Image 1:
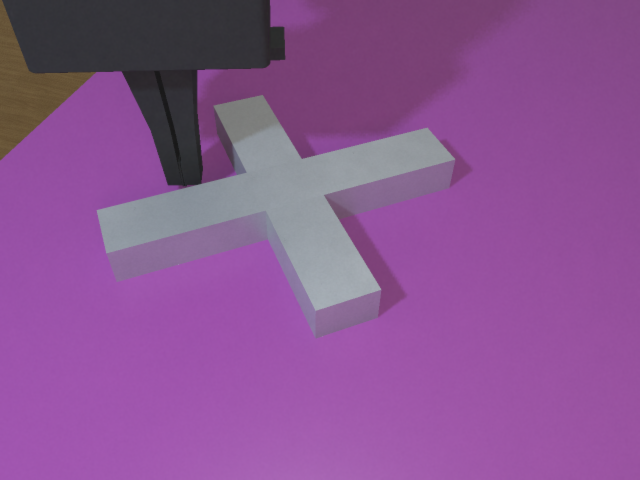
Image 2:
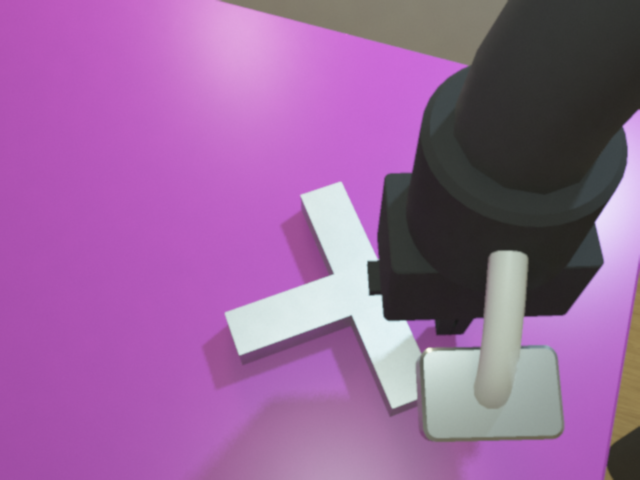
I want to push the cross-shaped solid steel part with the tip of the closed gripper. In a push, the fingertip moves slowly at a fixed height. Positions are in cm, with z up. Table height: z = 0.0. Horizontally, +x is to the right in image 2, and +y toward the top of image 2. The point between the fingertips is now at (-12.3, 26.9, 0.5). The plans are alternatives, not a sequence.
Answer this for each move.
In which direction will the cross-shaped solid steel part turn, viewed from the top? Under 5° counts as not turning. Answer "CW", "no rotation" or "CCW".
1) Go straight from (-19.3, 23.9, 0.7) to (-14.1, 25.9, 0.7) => CCW
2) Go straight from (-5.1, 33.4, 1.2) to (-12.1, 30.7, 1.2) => no rotation
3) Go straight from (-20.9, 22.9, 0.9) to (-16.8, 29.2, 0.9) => no rotation
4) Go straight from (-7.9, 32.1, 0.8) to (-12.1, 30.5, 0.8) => no rotation
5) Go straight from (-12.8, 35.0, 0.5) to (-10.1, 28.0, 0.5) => CW
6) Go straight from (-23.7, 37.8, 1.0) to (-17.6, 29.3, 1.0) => CW
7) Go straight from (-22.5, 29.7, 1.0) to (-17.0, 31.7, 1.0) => CW
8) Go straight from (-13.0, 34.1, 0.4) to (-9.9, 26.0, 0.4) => CW
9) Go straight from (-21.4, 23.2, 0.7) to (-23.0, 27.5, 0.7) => CW
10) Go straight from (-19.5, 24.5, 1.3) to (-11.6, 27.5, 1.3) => CCW
